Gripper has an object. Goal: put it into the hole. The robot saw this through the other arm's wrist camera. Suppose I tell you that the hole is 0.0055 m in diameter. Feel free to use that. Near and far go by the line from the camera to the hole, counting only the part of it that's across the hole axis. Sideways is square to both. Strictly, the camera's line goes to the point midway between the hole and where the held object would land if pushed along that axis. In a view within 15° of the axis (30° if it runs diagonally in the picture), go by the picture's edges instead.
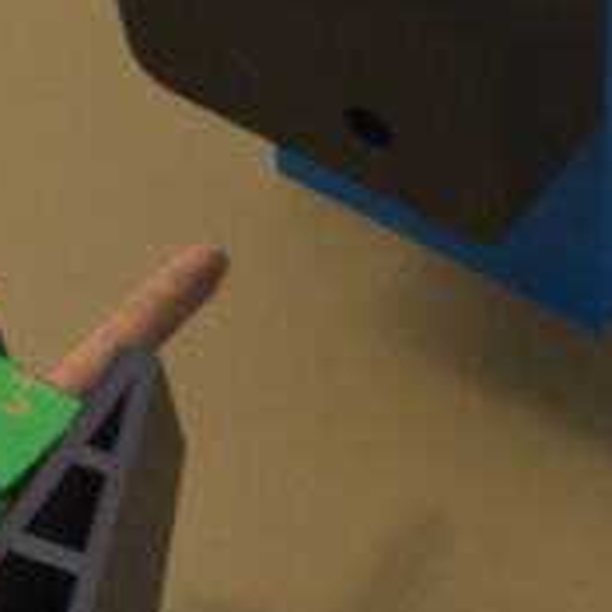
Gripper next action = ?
Tilt the object's back end 3 degrees to the right and 6 degrees away from the viewer, pivoting on its tip. Shift the object 2.8 mm to the right and 11.7 mm toward the viewer. Then slide it straight in.
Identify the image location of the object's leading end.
(214,256)
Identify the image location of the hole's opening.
(367,130)
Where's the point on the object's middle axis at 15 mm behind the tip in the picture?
(114,353)
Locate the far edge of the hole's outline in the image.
(357,140)
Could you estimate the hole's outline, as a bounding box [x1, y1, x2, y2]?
[343, 107, 391, 152]
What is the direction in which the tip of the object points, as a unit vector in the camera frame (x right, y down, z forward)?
[0.53, -0.67, 0.52]
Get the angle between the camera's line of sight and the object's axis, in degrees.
59
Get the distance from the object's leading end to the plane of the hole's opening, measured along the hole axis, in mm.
14.8
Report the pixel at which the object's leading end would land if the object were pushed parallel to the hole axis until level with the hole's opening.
(305,155)
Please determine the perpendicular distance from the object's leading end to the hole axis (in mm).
12.0
